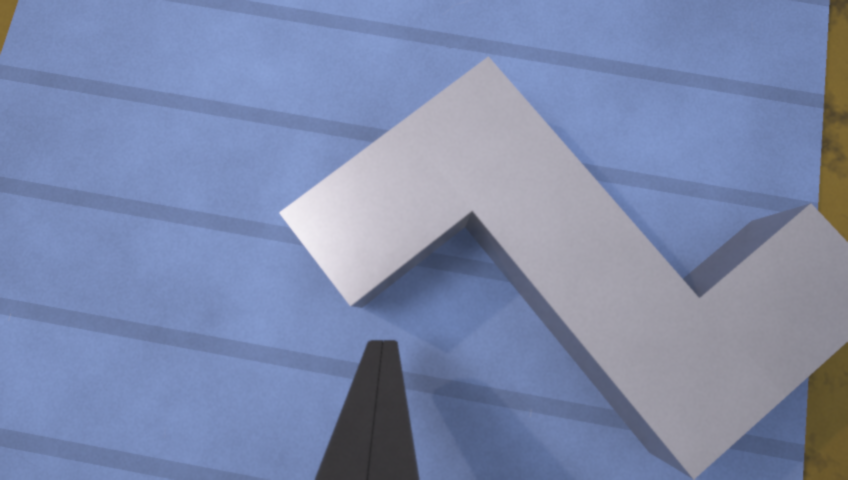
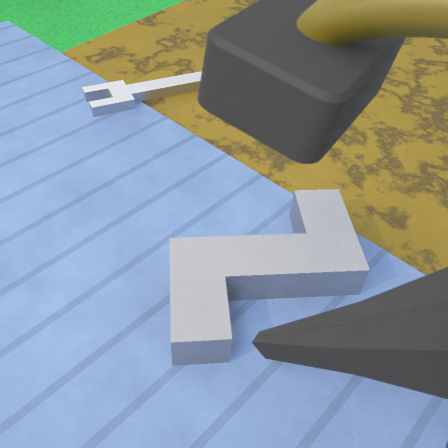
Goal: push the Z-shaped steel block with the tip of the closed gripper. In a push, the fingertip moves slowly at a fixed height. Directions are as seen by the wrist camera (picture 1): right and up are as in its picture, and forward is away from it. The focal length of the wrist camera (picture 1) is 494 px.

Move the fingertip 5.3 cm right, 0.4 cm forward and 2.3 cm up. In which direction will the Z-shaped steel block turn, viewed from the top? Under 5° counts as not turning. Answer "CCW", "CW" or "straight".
straight

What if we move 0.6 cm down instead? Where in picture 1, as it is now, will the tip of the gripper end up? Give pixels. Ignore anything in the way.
(384, 378)

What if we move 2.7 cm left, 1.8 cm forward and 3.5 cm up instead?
(295, 214)
